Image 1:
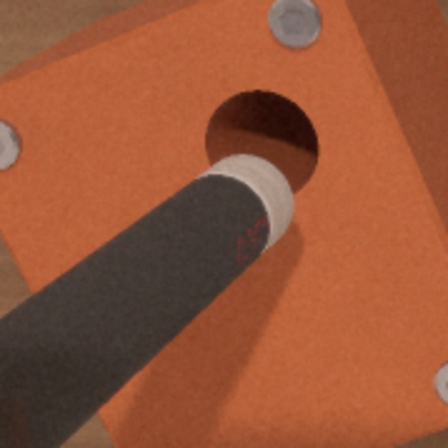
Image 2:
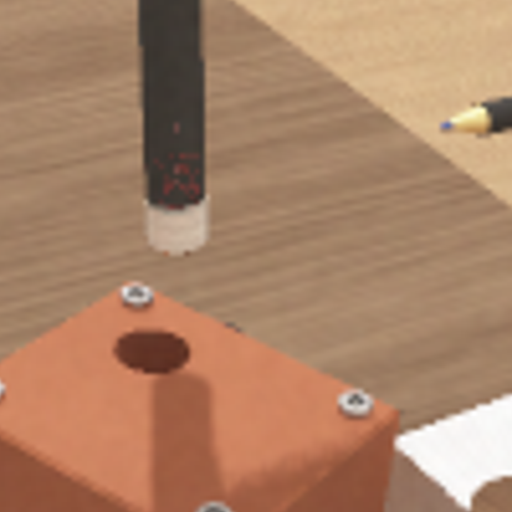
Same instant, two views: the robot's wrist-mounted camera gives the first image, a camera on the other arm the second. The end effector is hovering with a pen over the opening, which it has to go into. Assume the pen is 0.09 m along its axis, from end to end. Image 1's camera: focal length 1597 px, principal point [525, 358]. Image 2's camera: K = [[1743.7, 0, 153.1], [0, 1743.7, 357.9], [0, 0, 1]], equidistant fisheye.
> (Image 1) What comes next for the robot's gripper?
Tilt the pen's back end 5.0° to the right, pivoting on its leading end. Shift the pen 3.2 mm to the left. Then push it straight in.
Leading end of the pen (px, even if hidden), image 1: [250, 198]
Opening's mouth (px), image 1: [261, 146]
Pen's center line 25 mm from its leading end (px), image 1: [160, 273]
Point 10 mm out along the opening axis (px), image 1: [241, 170]
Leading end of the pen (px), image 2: [177, 241]
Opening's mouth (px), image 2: [152, 350]
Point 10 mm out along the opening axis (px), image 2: [155, 300]
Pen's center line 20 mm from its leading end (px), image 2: [173, 131]
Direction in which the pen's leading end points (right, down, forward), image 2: [0.03, 0.80, 0.60]
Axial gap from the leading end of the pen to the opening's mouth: 20.4 mm
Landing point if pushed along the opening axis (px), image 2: [169, 346]
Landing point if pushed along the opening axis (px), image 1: [290, 147]
